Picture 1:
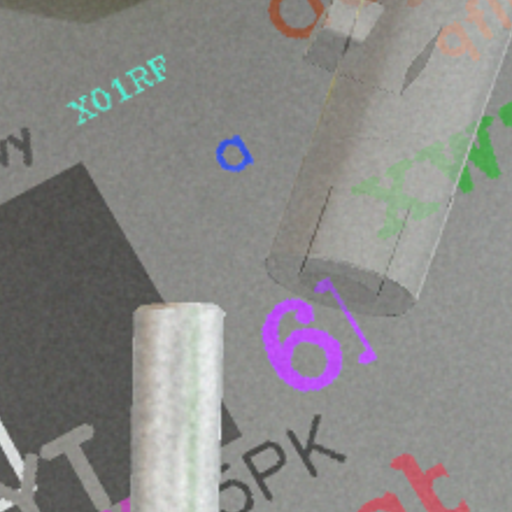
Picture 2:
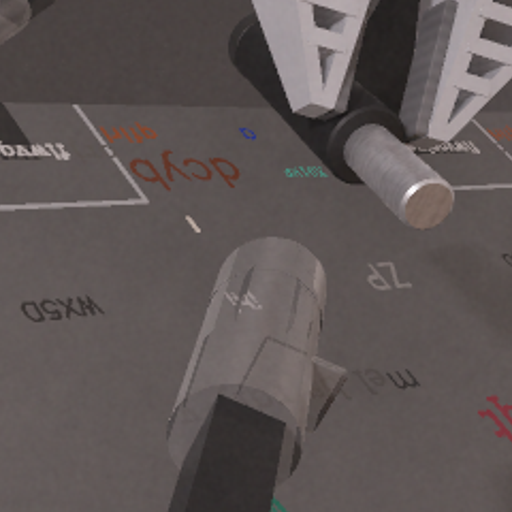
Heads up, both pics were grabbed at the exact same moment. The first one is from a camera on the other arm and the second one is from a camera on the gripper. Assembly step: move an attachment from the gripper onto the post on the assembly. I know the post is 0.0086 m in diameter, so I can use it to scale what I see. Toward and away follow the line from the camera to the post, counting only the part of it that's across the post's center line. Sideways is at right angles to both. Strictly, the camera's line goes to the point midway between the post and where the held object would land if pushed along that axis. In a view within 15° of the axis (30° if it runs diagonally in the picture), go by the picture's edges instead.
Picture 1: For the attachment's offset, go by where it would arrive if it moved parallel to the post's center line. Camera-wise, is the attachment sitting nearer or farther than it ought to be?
farther
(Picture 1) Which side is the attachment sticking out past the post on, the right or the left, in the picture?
right
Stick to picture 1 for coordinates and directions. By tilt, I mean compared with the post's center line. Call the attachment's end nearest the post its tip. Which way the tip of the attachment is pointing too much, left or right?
It points too much to the left.
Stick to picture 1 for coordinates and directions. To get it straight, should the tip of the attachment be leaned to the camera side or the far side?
Lean it 10.5° to the far side.
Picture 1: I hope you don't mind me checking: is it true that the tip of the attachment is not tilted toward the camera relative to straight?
No
